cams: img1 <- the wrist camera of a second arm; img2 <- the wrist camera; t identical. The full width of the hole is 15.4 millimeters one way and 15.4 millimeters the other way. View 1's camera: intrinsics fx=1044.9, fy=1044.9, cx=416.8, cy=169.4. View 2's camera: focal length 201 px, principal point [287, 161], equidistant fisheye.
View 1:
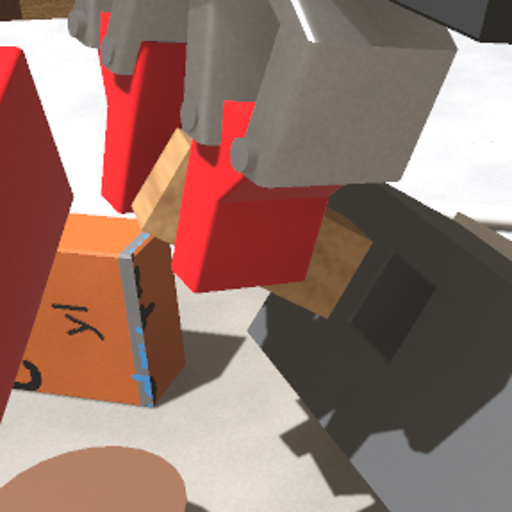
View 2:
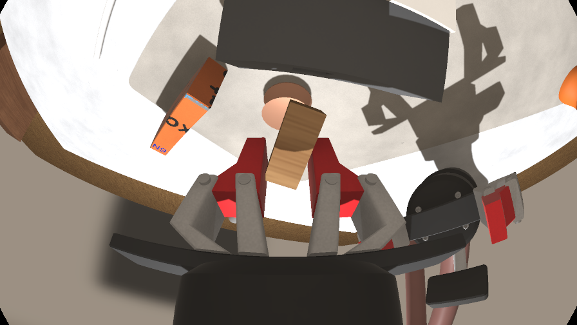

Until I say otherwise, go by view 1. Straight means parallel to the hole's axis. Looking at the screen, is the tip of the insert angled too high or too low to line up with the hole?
Too low
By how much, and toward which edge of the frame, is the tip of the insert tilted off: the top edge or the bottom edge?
2° toward the bottom edge
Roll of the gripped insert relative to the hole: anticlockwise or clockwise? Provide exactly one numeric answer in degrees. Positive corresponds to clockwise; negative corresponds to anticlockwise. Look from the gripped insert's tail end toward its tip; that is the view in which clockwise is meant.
-1
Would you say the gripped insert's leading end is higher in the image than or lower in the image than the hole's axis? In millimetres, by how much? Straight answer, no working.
higher, 2 mm
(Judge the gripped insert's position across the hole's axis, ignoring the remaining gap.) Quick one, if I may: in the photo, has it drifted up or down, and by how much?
Up, 2 mm
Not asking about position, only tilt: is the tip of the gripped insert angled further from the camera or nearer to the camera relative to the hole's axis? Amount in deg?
nearer, 12°
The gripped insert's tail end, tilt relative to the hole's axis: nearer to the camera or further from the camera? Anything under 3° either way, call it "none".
further
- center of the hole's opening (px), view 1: [390, 305]
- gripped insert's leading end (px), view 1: [337, 266]
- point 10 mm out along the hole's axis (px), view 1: [350, 286]
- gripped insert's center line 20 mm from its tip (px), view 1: [238, 216]
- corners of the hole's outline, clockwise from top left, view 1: [392, 251], [434, 287], [388, 361], [349, 321]
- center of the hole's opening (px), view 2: [311, 71]
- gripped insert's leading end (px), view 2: [307, 106]
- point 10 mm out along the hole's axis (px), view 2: [307, 94]
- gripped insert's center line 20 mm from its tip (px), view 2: [291, 149]
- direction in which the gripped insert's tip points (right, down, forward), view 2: [0.33, -0.88, -0.35]
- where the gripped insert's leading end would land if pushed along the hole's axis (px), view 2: [312, 71]
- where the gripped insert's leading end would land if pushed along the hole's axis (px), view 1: [397, 294]
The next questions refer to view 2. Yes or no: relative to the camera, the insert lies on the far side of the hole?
No
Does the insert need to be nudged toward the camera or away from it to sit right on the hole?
Away from it
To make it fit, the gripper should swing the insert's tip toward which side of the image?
Left
